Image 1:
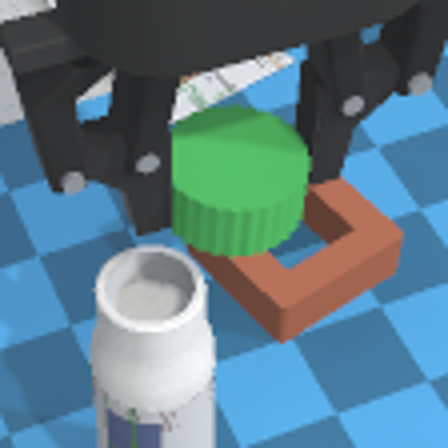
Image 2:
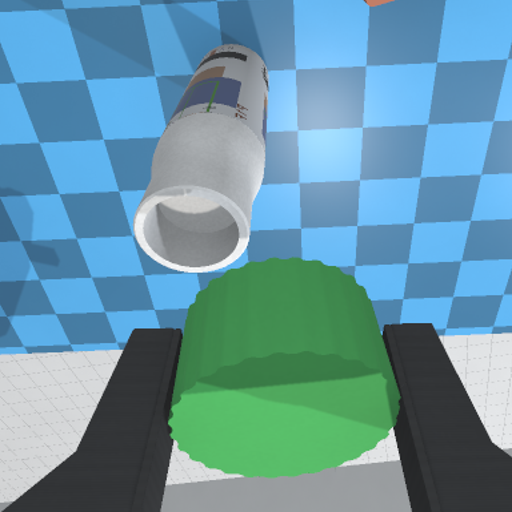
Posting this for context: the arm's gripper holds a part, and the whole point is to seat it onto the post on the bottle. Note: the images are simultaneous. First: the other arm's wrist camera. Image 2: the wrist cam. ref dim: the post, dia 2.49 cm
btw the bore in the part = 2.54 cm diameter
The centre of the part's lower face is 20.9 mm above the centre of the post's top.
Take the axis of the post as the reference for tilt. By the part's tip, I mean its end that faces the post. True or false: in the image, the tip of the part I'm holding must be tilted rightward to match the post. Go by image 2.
True

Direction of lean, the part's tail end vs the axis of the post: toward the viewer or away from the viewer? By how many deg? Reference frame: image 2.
Toward, 1°

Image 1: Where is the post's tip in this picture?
(150, 286)

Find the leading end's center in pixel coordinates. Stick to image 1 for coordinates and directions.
(230, 202)

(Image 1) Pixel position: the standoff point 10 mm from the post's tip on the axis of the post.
(148, 258)

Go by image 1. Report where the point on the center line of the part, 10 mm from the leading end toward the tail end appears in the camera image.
(233, 170)

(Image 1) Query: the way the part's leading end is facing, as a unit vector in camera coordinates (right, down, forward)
[-0.01, 0.63, 0.78]

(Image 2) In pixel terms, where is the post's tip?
(191, 233)

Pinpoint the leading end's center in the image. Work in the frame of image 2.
(280, 324)

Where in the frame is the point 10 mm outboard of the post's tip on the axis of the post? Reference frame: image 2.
(181, 271)

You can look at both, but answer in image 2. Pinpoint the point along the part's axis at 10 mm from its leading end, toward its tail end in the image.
(284, 389)

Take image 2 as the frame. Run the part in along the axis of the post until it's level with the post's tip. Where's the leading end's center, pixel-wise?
(279, 232)

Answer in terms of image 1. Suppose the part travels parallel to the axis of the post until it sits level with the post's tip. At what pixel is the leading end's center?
(228, 264)

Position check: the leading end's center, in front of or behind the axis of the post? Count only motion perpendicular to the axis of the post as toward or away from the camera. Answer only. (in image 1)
Behind
